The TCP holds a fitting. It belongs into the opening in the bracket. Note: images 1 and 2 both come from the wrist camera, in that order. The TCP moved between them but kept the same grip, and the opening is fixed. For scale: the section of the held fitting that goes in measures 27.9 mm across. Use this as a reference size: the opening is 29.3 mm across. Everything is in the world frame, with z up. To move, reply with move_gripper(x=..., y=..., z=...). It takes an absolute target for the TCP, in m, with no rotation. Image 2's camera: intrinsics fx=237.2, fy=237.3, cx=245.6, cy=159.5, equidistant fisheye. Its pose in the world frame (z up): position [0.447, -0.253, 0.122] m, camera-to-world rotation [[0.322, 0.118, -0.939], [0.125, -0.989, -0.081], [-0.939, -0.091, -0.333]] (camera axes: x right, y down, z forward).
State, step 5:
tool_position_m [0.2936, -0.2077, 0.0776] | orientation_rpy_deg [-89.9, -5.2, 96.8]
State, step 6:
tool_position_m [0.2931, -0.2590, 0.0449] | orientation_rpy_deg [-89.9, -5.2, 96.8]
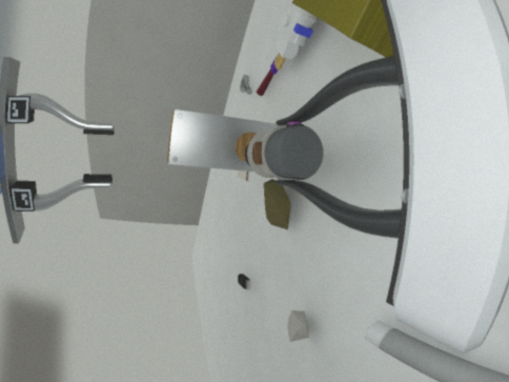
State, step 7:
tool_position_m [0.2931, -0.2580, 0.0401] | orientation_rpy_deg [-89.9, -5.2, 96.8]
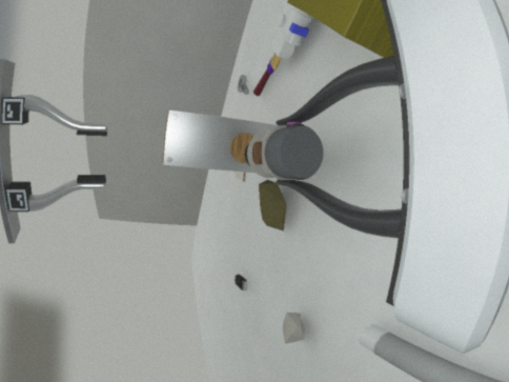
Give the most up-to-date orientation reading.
[-89.9, -5.2, 96.8]

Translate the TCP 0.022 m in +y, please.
move_gripper(x=0.2931, y=-0.2360, z=0.0401)
